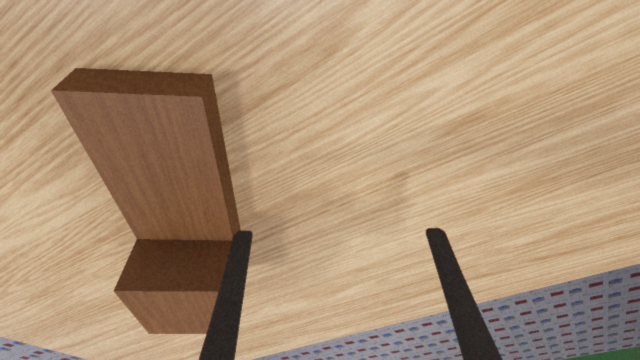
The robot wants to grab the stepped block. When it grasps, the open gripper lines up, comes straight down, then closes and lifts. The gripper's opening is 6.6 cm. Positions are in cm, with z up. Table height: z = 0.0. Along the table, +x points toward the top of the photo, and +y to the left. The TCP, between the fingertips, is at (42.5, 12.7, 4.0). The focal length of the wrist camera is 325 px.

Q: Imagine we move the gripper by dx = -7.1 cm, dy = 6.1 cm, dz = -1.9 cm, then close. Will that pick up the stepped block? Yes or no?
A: No
